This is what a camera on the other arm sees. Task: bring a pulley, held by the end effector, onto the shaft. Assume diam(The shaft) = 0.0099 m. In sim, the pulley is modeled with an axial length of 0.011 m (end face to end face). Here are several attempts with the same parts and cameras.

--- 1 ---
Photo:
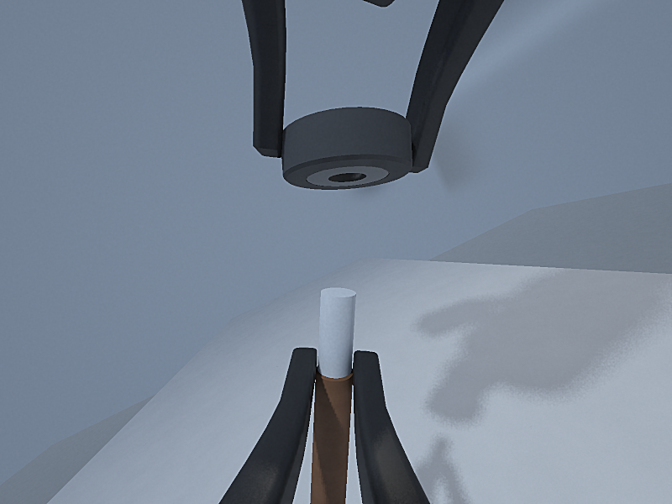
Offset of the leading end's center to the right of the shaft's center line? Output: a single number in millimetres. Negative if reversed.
0.8
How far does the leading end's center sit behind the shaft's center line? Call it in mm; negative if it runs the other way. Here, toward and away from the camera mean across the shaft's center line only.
2.6
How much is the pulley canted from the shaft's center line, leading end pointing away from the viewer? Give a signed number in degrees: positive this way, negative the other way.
-3.9
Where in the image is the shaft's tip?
[338, 292]

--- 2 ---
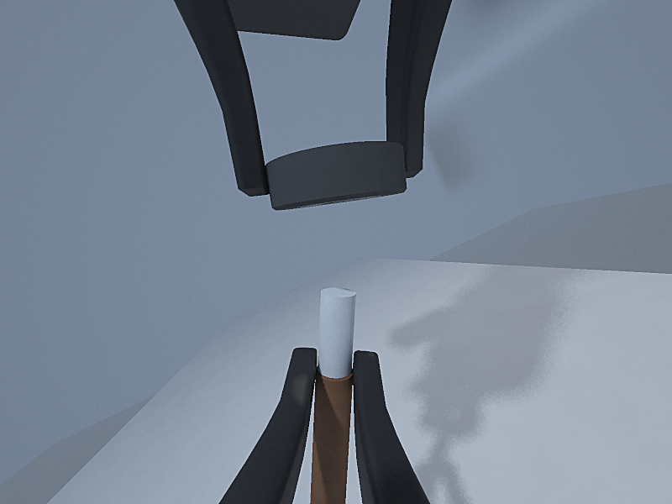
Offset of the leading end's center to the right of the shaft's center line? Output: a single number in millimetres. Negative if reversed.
-1.0
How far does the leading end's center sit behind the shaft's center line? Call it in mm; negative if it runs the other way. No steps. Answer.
-1.6
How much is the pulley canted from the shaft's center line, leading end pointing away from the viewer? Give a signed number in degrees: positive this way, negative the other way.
2.9
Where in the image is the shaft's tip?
[338, 292]

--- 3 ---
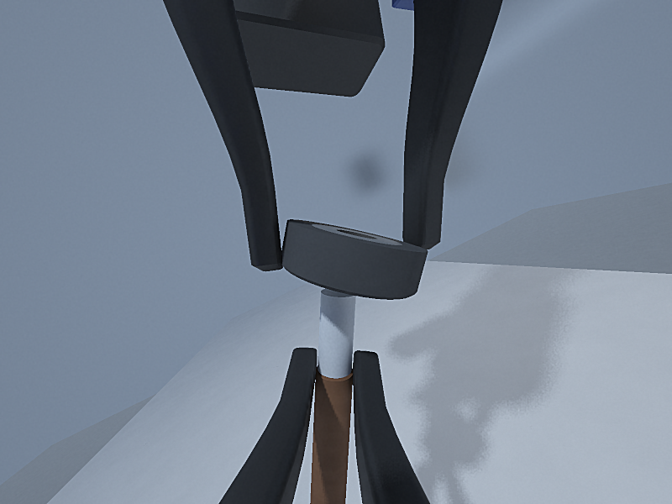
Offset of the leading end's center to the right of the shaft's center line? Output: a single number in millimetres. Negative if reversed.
2.2
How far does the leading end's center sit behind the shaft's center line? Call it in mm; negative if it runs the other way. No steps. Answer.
-5.6
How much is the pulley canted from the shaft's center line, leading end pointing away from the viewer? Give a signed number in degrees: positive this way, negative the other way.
2.0
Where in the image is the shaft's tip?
[338, 292]

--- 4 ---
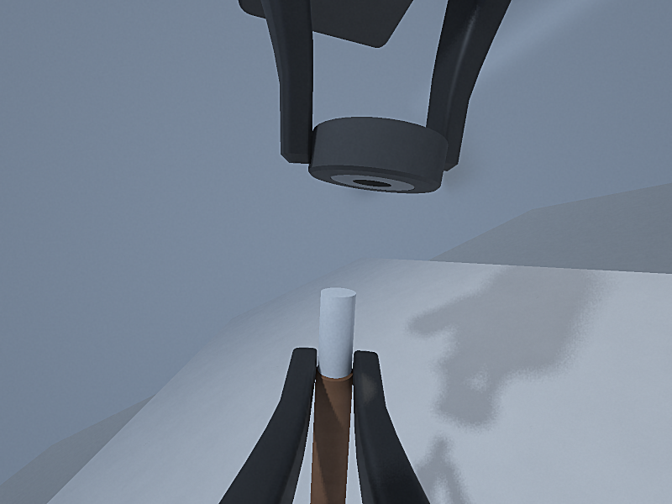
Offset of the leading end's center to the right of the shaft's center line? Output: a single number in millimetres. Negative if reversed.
7.5
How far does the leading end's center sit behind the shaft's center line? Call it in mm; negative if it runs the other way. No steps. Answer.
1.4
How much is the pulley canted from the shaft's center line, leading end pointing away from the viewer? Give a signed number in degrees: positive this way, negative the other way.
0.3
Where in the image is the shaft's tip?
[338, 292]

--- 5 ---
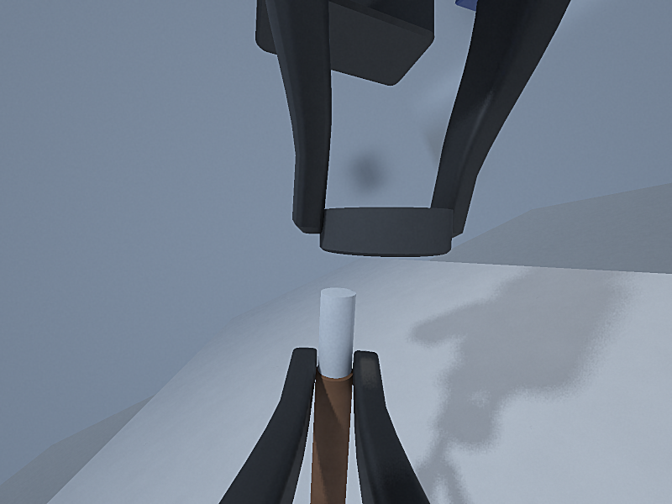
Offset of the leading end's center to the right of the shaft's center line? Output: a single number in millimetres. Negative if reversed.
11.5
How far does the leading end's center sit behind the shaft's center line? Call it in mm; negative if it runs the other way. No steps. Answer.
1.7
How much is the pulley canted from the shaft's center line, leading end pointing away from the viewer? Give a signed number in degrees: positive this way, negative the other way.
-0.3
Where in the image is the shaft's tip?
[338, 292]
